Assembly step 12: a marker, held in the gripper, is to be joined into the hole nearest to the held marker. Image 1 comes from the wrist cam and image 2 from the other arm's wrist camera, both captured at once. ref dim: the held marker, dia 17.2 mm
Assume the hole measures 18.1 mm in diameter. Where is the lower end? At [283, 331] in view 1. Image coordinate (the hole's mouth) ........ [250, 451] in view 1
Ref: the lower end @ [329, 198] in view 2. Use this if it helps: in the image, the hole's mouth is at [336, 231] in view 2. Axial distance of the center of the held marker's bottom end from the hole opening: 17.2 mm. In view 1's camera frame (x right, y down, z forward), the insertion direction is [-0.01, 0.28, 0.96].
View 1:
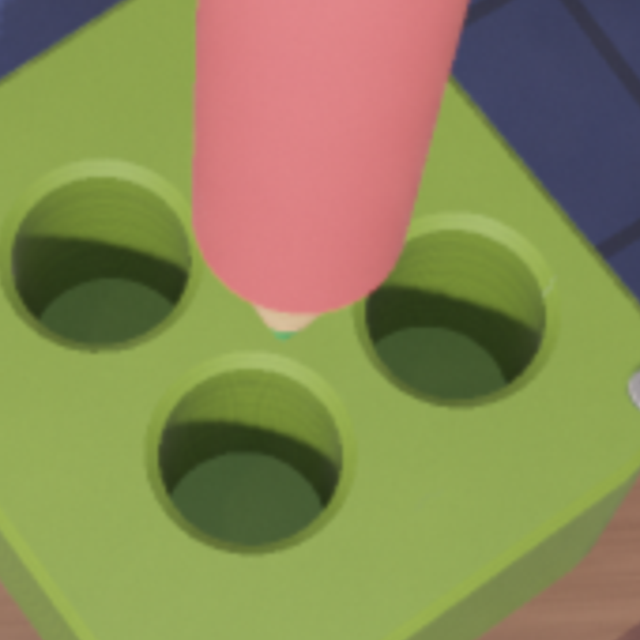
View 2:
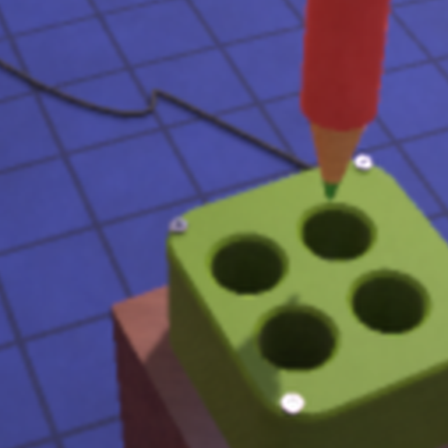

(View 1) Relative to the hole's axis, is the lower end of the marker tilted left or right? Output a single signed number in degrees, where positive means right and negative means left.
-0.6

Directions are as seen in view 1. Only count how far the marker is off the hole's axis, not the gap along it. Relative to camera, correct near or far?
Near

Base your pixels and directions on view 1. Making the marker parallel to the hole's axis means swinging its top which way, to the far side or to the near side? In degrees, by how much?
0.5° to the far side
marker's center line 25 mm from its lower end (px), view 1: [298, 227]
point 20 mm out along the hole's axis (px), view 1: [256, 385]
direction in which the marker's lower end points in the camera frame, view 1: [-0.02, 0.27, 0.96]
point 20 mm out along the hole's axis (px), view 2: [344, 173]
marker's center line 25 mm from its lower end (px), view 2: [337, 116]
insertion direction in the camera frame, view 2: [0.00, 0.66, 0.75]
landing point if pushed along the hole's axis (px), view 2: [324, 247]
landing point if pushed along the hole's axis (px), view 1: [276, 392]

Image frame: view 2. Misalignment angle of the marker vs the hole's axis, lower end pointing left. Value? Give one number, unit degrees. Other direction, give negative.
-0.5
